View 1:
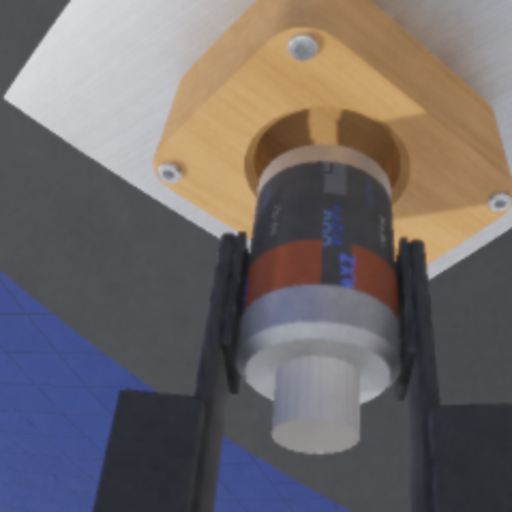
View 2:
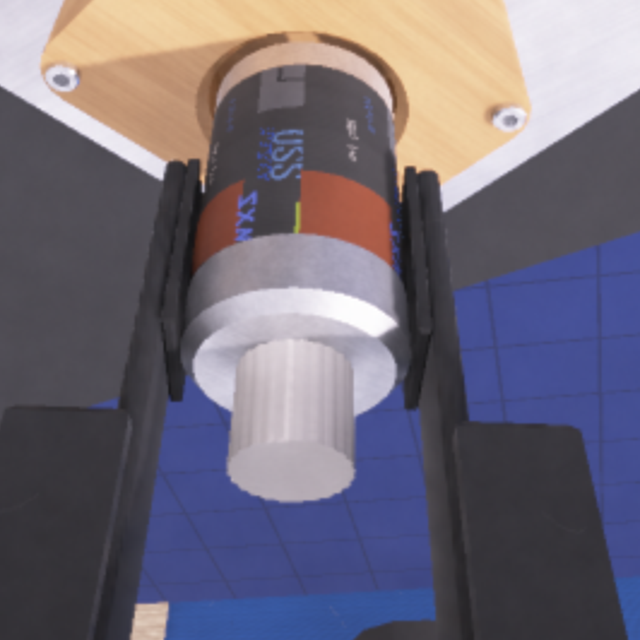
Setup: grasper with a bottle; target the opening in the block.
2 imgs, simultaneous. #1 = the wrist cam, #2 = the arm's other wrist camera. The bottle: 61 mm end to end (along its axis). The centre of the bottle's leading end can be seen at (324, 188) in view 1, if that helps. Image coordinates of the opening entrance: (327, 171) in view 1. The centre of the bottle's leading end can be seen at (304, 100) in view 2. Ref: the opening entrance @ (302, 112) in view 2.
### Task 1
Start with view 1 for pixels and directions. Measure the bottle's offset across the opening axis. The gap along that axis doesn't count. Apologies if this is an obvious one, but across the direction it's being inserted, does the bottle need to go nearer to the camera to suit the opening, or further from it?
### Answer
nearer
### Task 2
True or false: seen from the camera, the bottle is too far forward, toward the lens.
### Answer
False
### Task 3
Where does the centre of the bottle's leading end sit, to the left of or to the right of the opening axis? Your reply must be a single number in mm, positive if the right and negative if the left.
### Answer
0
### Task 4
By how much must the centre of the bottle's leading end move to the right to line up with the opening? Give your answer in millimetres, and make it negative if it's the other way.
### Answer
0
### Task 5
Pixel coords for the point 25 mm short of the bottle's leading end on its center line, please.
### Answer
(321, 274)
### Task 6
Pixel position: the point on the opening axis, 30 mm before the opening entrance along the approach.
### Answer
(323, 277)
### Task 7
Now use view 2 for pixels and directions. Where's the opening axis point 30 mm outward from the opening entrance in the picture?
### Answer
(296, 258)
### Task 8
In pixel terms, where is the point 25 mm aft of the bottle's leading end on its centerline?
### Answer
(300, 219)
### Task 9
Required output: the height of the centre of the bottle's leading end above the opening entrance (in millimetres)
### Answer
1
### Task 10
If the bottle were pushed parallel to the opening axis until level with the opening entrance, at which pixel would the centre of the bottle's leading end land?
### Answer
(304, 95)
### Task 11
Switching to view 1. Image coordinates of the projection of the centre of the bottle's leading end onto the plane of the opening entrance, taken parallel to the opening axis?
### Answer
(324, 184)
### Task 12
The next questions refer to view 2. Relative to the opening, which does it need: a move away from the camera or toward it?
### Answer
away
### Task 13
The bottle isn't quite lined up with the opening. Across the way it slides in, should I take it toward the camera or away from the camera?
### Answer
away
